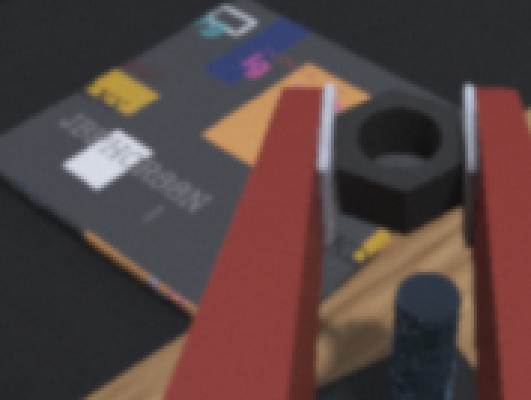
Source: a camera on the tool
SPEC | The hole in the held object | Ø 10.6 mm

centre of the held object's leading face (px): [398, 183]
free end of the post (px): [428, 294]
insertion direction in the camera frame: [-0.05, 0.78, 0.62]
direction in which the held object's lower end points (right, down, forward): [-0.02, 0.74, 0.67]
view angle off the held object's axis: 43°
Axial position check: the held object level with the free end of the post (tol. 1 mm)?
no
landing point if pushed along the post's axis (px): [392, 301]
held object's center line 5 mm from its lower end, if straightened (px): [400, 154]
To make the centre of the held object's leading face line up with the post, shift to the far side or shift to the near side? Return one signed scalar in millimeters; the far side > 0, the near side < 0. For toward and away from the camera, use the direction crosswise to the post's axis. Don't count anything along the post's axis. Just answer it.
1.8
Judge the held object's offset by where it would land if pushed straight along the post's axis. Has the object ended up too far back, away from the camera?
No
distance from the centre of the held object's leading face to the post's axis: 5.4 mm
